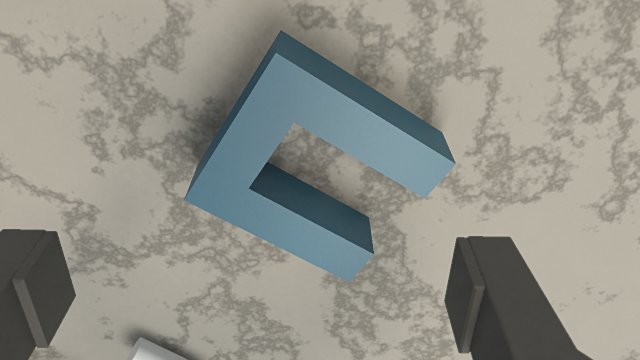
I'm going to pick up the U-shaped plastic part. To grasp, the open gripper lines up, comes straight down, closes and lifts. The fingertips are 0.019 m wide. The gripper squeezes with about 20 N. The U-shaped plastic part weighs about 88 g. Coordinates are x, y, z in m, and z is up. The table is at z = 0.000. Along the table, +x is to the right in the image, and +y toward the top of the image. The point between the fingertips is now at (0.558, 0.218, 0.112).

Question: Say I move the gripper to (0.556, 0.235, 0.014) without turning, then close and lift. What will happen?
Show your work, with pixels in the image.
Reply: Open fingertips: (159, 48) and (394, 53)
Their height above the table: 0.014 m
Way in: clear.
The fingers overlap it by 0.013 m from their tips.
They meet a corner or a slope.
That's too steep for friction to hold.
Answer: It slips out as the fingers close.

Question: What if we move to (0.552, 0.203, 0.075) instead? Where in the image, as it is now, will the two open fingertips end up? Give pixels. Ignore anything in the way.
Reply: (108, 220) and (395, 225)
